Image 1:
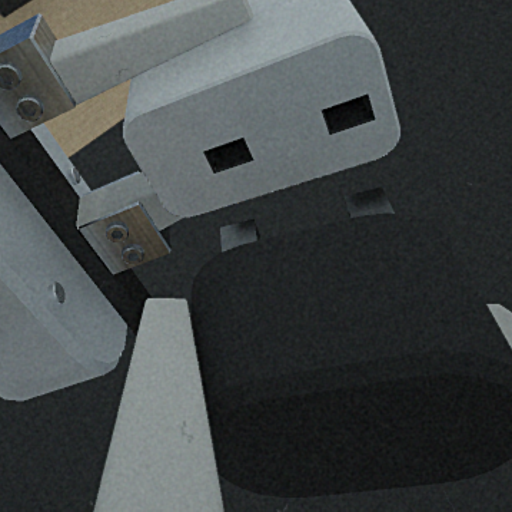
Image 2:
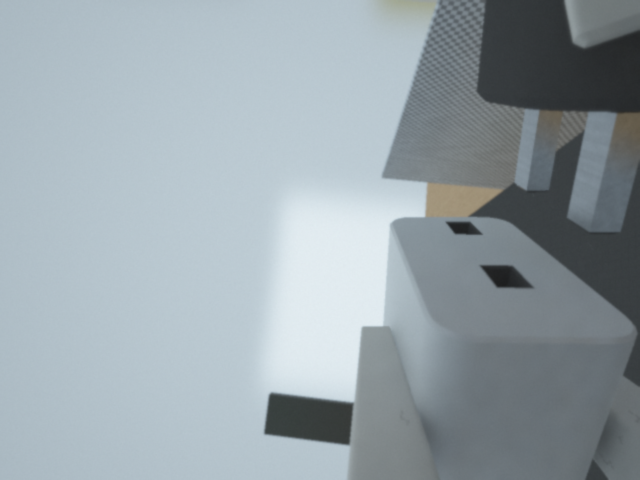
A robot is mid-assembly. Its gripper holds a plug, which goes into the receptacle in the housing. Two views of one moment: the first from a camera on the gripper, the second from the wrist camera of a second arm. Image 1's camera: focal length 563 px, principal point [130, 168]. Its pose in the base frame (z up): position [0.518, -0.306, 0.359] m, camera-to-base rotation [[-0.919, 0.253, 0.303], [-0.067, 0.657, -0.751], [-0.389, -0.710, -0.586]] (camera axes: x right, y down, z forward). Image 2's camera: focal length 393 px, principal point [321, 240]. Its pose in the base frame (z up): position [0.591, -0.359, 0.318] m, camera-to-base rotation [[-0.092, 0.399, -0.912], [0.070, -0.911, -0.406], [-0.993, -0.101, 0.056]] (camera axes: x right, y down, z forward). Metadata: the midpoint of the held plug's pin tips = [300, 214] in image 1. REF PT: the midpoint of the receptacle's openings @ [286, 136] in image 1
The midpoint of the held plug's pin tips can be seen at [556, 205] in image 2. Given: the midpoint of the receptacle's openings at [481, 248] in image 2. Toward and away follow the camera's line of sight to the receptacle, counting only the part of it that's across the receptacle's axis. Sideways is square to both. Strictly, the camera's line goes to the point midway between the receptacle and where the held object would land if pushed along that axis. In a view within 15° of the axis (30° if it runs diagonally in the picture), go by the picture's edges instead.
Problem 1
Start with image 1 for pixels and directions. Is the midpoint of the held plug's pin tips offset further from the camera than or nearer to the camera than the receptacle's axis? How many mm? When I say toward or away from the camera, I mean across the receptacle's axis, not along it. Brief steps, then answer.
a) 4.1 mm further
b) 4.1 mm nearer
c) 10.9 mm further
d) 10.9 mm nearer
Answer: Image 1: leading end at [300, 214], receptacle at [286, 136]
Image 2: leading end at [556, 205], receptacle at [481, 248]
Let g be the gap along the axis, d the offset away from image 1's camera, and s the offset to the right in image 1
s ≈ -1.1 mm
In image 1 it looks 14.1 mm out along the axis: 0.57 g + 0.82 d + 0.01 s = 14.1
In image 2 it looks 9.2 mm out along the axis: 0.93 g + 0.11 d + 0.36 s = 9.2
Solving: g = 9.0 mm, d = 10.9 mm
Answer: c
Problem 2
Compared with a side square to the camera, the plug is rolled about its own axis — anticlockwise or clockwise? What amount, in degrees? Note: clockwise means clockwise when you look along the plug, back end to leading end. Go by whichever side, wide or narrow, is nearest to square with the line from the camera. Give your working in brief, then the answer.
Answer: Across its leading end, its midline runs from [223, 233] to [383, 193]
Square to the camera, that would run from [222, 230] to [383, 196]
So it's rolled about 3° anticlockwise
Answer: 3° anticlockwise
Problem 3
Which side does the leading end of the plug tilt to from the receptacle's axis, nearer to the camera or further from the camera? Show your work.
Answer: If it were straight, the plug would be seen about 42° from end-on
It's seen about 40° from end-on
Its back end leans 42 - 40 = 2° nearer to the camera, so its leading end points further from the camera
Answer: further
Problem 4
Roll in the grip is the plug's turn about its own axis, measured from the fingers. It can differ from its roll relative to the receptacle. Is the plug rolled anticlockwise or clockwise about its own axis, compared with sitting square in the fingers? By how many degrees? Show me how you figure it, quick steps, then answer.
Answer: Across its leading end, its midline runs from [223, 233] to [383, 193]
Square in the fingers, that would run from [220, 209] to [381, 219]
So it's rolled about 23° anticlockwise
Answer: 23° anticlockwise
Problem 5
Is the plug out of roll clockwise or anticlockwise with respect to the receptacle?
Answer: clockwise
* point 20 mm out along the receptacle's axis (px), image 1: [305, 208]
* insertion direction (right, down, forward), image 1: [0.08, -0.60, 0.80]
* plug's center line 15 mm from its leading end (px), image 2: [573, 113]
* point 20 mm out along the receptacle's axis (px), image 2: [499, 138]
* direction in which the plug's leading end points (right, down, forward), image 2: [0.04, 0.93, 0.38]
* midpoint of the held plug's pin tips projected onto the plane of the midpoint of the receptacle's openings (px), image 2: [545, 253]
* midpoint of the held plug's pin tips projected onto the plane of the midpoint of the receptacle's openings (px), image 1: [292, 182]
